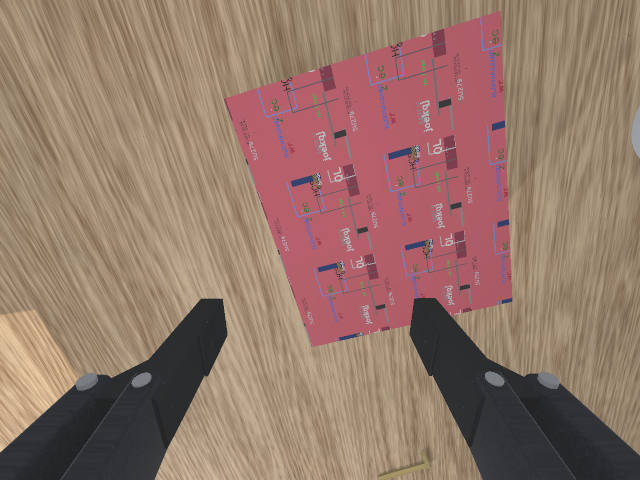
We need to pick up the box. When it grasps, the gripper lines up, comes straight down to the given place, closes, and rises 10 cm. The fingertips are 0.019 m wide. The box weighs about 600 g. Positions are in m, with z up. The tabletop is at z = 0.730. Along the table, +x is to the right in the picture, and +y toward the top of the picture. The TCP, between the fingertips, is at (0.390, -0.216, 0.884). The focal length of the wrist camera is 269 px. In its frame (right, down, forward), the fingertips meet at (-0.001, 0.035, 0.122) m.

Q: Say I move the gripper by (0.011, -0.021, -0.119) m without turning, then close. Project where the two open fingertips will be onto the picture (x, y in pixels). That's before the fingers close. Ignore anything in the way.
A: (284, 256) and (377, 256)

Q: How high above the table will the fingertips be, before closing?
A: 0.035 m

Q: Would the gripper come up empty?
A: Yes
